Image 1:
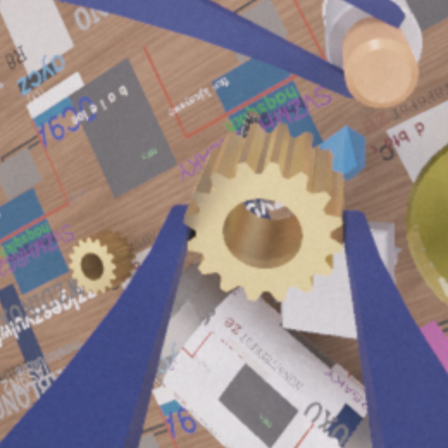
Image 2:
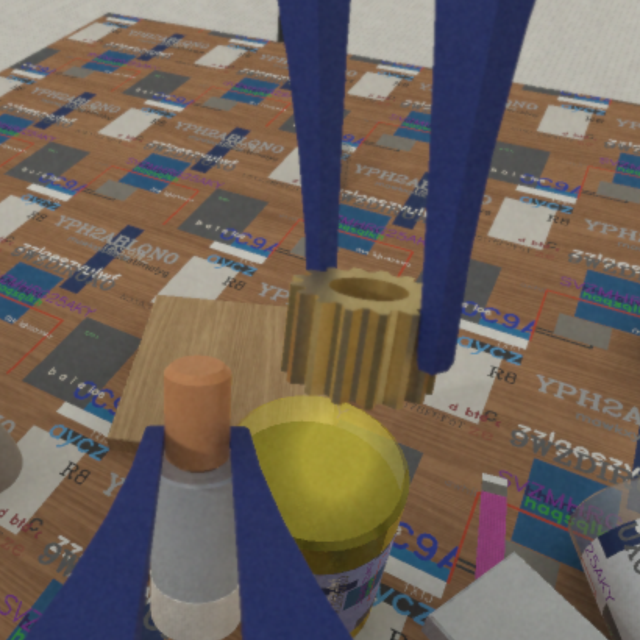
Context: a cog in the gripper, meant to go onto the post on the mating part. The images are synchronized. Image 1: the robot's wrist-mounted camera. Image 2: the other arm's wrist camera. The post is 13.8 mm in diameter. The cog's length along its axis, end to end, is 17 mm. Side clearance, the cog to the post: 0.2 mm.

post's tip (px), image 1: (382,76)
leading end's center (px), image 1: (272,188)
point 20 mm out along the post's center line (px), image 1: (392,113)
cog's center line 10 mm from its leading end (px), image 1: (266,213)
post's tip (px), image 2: (197,365)
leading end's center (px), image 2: (355,375)
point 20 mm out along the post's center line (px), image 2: (198,268)
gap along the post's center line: 1.2 mm
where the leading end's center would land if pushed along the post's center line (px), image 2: (354,381)
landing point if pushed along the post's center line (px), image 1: (272,185)

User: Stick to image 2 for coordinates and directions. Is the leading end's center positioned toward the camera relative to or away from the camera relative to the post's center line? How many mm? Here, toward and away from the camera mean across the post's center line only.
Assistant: toward, 3.9 mm

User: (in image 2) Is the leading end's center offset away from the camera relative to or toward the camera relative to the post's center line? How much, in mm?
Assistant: toward, 3.9 mm

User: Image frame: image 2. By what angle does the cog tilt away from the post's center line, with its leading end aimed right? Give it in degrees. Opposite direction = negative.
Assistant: -3

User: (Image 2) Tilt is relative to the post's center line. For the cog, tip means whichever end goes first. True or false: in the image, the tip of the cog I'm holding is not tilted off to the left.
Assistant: False

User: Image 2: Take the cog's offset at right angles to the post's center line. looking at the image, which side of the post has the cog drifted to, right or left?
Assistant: right

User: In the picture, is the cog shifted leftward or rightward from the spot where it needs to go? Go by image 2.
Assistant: It's shifted rightward.
